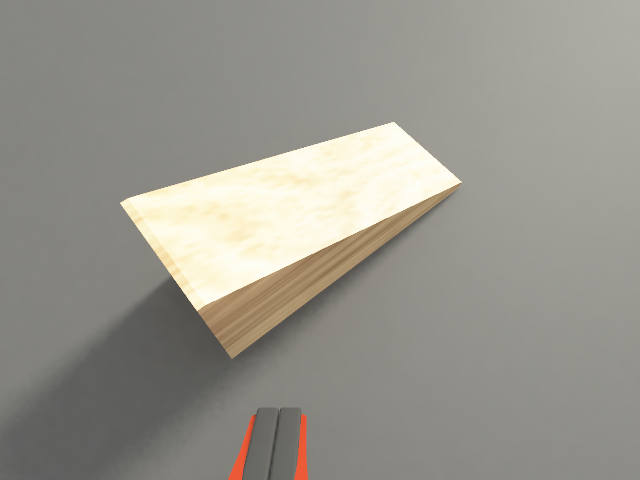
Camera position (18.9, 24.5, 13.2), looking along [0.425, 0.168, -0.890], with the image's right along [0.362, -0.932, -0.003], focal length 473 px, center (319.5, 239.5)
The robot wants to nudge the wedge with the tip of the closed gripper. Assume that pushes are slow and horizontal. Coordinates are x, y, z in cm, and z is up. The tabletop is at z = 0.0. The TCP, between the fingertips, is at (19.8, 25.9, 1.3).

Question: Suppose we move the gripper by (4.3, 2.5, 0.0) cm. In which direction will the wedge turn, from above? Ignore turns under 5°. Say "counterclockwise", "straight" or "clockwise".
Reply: clockwise

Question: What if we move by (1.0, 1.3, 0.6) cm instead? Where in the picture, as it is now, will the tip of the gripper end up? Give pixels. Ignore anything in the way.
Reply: (242, 354)
